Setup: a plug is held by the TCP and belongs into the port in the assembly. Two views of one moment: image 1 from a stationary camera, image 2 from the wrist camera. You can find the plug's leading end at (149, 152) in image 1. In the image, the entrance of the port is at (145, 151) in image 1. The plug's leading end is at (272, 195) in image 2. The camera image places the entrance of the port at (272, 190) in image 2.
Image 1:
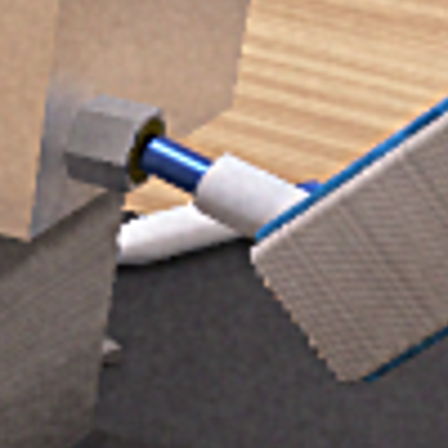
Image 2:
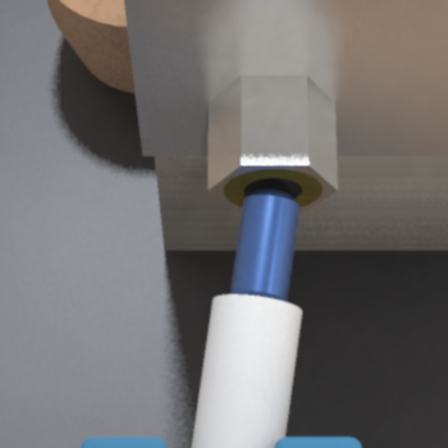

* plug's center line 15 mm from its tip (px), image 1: (238, 195)
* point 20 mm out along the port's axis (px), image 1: (280, 183)
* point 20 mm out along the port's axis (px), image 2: (275, 387)
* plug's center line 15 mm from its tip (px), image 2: (251, 346)
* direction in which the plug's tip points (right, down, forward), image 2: [0.14, -0.98, 0.14]
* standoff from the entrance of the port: 0.5 mm
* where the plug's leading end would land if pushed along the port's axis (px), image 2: (272, 190)
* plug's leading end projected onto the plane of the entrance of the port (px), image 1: (145, 151)

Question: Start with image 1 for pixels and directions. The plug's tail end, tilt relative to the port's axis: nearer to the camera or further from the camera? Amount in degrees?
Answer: nearer, 4°

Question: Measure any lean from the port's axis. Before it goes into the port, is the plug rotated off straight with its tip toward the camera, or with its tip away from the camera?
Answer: It's rotated with its tip away from the camera.

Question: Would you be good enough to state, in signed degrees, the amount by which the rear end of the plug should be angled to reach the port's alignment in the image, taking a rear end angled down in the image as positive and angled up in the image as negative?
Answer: -11°

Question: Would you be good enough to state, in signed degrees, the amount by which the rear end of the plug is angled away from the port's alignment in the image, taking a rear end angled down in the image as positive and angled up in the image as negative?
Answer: +11°

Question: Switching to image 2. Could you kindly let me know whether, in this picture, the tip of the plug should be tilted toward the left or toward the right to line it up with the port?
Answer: The tip should be tilted toward the left.

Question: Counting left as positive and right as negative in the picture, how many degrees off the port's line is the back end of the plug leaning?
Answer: 8°
